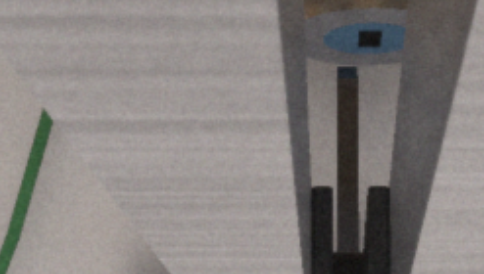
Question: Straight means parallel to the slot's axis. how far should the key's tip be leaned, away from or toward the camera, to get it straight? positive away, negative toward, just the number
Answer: -11.9°

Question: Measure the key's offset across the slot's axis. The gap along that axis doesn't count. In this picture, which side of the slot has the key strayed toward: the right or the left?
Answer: It has strayed toward the left.

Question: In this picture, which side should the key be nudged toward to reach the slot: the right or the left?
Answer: It should be nudged toward the right.

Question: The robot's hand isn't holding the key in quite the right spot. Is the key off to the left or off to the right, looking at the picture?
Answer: It's off to the left.
